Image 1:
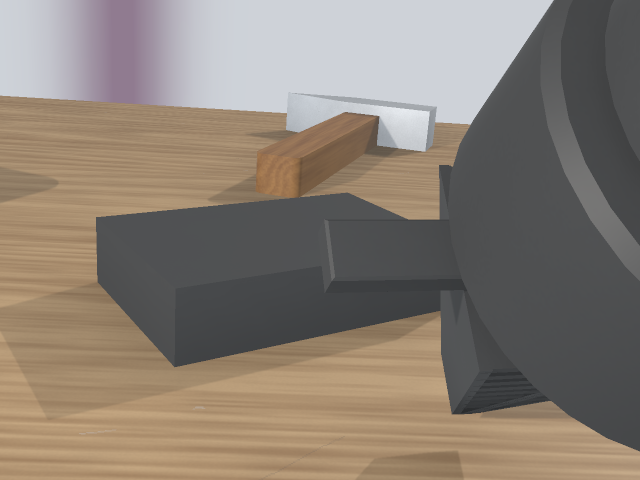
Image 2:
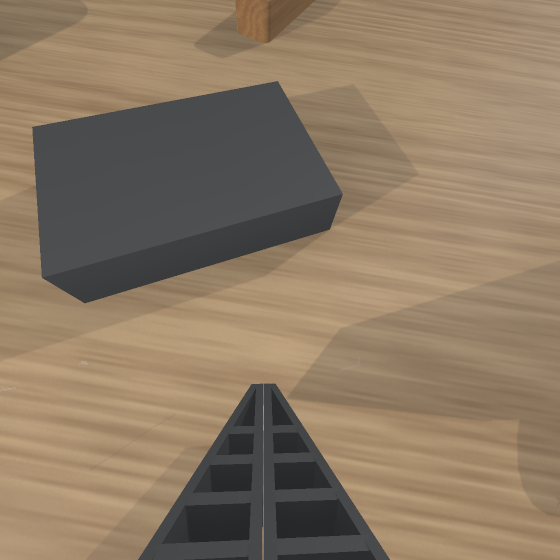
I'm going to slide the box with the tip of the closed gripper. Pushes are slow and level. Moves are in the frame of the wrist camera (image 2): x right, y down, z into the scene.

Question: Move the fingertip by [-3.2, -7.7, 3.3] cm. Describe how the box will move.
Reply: It slides along with almost no turn.

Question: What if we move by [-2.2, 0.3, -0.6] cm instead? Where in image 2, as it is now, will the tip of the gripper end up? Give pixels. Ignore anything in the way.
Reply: [193, 419]

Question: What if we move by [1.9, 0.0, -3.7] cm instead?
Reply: [342, 478]

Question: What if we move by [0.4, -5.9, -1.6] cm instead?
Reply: [274, 220]

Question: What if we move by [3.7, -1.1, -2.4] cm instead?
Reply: [399, 400]
